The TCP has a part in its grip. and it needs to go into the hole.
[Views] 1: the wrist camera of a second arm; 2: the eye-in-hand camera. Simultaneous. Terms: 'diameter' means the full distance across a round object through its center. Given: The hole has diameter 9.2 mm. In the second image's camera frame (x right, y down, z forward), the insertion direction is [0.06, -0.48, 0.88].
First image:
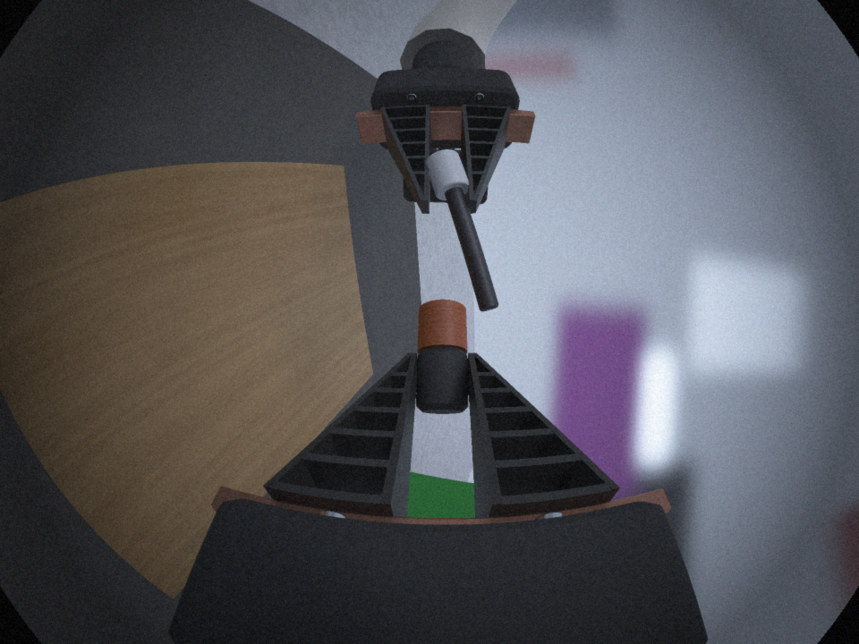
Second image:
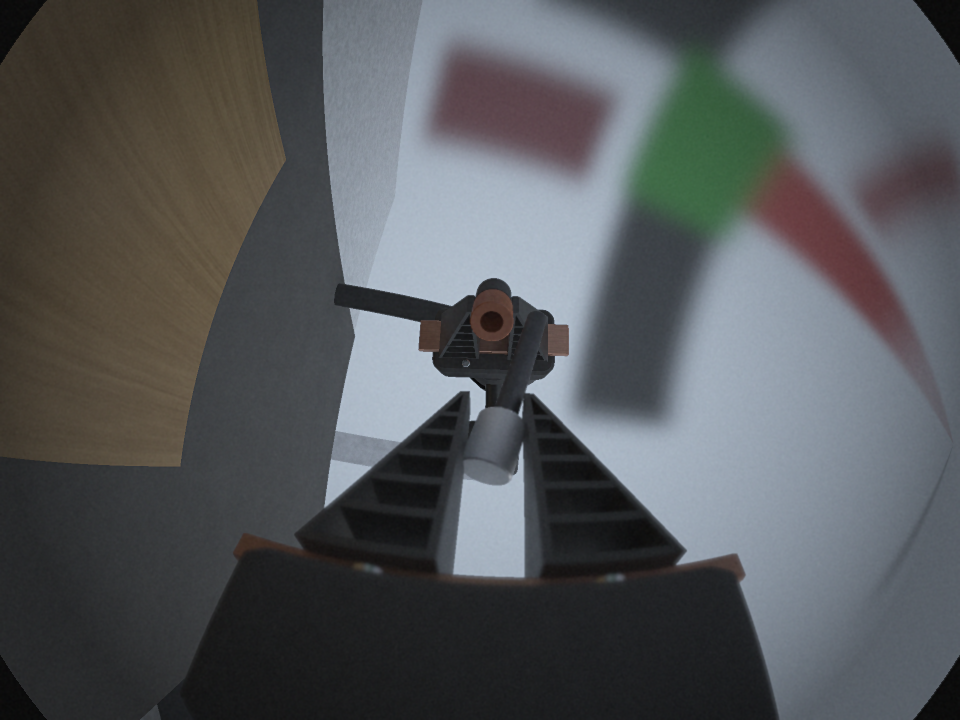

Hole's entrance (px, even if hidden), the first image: (442, 309)
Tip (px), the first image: (489, 309)
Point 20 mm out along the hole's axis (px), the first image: (442, 262)
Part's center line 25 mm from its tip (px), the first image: (471, 247)
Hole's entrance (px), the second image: (491, 322)
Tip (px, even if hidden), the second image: (537, 317)
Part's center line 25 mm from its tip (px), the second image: (522, 362)
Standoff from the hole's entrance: 1 mm
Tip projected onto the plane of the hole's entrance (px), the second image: (536, 316)
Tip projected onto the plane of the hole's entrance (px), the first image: (490, 312)
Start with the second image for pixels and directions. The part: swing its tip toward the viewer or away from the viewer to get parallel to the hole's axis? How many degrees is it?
15° away
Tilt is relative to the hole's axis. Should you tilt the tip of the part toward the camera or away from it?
away
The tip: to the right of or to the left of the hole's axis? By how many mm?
18 mm right
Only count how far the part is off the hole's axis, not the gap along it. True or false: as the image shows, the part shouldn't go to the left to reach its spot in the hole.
False
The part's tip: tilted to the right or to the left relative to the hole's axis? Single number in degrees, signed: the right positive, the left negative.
+17
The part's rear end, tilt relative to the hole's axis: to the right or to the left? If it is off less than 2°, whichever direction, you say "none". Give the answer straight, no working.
Left
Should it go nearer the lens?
No
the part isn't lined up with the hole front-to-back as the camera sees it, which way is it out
forward, toward the camera
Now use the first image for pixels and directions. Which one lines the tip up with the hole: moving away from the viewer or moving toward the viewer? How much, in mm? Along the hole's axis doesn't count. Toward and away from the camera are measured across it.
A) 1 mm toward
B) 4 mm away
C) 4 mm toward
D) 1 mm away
C
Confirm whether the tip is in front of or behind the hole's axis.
Behind
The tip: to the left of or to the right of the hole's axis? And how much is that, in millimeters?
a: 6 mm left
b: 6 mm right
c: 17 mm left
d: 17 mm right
d
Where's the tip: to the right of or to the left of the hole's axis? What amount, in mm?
17 mm right
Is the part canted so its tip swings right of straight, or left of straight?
Right
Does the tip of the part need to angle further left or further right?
Further left
